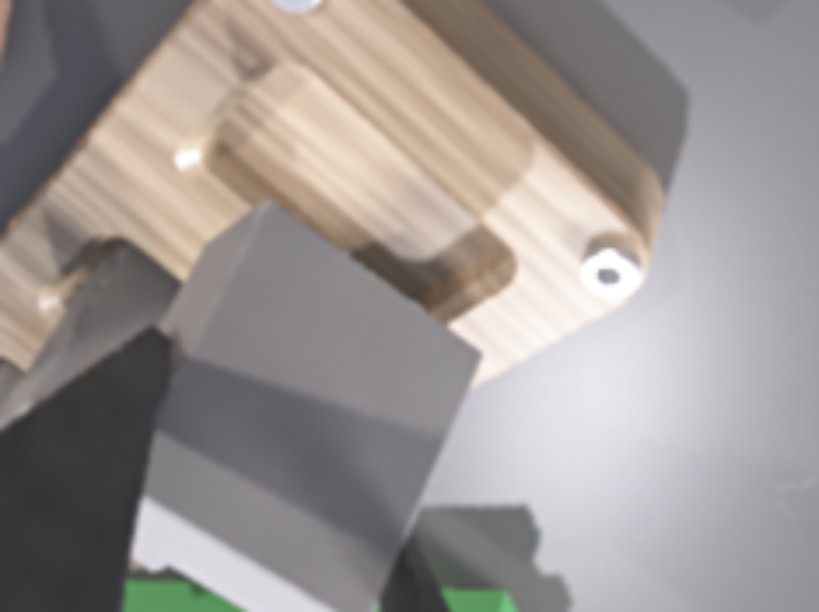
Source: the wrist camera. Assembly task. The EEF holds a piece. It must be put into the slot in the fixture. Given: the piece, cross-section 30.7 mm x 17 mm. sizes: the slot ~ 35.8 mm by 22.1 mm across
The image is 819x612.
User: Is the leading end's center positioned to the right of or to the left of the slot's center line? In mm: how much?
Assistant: Right, 4.2 mm
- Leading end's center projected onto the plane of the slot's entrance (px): [378, 223]
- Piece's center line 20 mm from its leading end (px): [271, 445]
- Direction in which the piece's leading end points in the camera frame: [0.41, -0.85, 0.33]
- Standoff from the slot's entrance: 13.0 mm
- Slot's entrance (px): [343, 214]
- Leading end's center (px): [343, 296]
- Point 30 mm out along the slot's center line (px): [255, 392]
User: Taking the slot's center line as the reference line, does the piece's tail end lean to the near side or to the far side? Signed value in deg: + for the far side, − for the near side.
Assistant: 15
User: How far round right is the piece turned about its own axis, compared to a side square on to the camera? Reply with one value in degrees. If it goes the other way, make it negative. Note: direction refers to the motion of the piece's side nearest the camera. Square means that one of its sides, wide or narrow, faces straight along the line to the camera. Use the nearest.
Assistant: 20
